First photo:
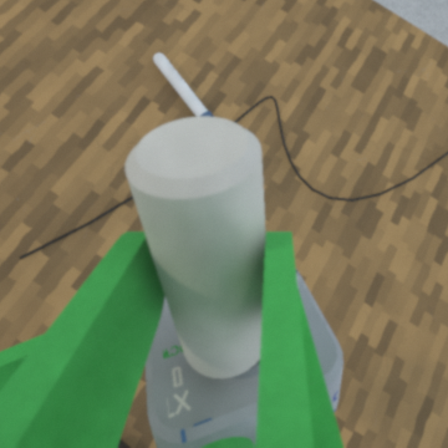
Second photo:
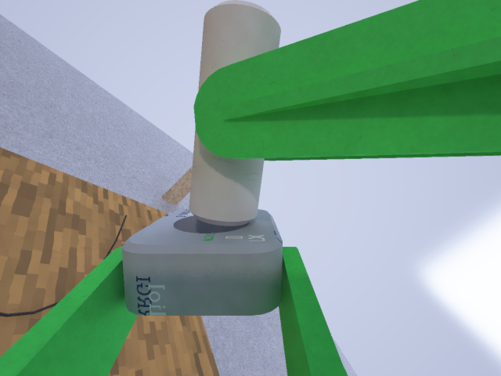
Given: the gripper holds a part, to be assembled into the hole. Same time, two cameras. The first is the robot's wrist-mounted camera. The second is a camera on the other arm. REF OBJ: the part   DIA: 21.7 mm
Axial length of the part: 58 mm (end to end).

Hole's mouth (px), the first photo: [235, 325]
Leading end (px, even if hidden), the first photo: [227, 335]
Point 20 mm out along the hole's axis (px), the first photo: [230, 269]
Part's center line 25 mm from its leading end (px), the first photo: [215, 272]
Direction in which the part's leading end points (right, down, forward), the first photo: [0.02, 0.82, 0.57]
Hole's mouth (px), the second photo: [212, 221]
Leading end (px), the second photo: [223, 216]
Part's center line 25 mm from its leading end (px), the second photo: [231, 138]
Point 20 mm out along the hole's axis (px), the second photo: [211, 162]
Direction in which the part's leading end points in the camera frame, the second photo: [-0.12, 0.98, 0.16]
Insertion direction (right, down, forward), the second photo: [0.00, 0.99, 0.11]
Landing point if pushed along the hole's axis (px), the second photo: [223, 224]
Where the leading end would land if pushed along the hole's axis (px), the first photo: [227, 341]
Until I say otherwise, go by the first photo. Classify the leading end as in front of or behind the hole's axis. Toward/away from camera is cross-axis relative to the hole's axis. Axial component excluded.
In front
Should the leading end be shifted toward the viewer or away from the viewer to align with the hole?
Away
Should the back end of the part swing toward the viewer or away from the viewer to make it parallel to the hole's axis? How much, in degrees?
7 degrees away
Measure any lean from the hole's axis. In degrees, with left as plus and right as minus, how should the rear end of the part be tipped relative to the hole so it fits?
-2°
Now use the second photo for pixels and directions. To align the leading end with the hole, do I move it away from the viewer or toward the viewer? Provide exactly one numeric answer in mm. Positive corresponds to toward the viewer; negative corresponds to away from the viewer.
-3.6
